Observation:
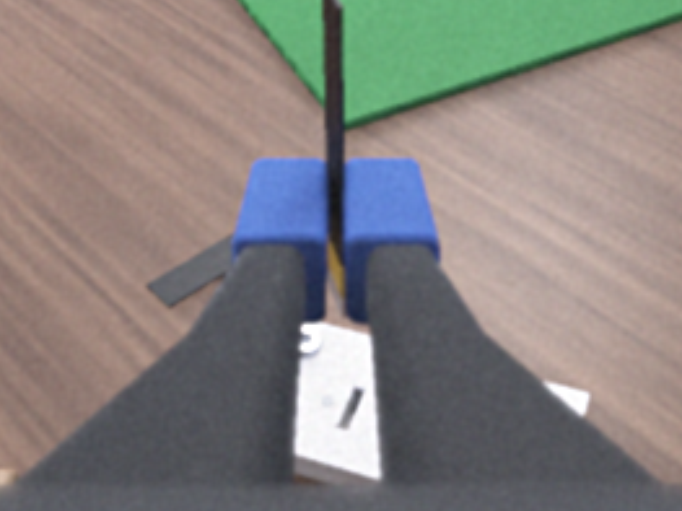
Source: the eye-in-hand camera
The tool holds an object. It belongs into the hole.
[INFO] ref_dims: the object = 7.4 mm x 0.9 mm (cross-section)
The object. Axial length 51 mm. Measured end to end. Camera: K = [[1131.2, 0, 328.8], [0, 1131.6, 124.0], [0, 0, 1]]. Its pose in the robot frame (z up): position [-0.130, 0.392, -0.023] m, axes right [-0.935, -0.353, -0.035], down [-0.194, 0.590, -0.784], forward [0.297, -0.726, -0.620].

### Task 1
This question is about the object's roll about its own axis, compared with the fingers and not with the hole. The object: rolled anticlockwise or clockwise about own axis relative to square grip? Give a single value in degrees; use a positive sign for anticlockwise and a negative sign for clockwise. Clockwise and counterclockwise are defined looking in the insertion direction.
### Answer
16

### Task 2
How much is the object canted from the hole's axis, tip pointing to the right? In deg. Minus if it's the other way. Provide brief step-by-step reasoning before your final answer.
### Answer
Tip at (337,298)
30 mm back along its center line: (334,135)
If it were straight, that would be at (330,133)
The difference has a component of 4.4 px to the right
At about 8.01 px/mm, that's 4.4 / 8.01 = 0.5 mm
Its back end leans asin(0.5 / 30) = 1° that way, so its tip points to the left
So: -1

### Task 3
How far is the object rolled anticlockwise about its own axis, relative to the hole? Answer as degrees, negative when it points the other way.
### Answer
36

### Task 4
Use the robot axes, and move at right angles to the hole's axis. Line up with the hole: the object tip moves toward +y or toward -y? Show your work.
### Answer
Move to the right ≈ 1.4 mm, along [-0.93, -0.37, 0.00]
Move further from the camera ≈ 3.3 mm, along [0.37, -0.93, 0.00]
y: 1.4 × -0.37 + 3.3 × -0.93 = -3.6 mm
So: -y

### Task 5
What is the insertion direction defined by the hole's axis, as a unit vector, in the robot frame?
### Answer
[0.00, 0.00, -1.00]

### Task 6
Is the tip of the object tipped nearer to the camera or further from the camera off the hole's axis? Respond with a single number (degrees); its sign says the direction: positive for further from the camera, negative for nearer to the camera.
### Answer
1

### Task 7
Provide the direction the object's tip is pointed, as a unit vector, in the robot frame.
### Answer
[0.02, -0.01, -1.00]

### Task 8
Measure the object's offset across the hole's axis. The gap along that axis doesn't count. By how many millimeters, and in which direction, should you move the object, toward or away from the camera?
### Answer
3.3 mm away from the camera
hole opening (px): (351,408)
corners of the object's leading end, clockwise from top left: (327,280), (333,279), (347,316), (341,318)
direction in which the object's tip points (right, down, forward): [0.02, 0.78, 0.63]
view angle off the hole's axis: 38 degrees

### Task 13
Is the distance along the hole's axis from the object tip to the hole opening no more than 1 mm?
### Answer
no
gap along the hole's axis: 29.1 mm
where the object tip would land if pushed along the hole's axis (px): (342,425)
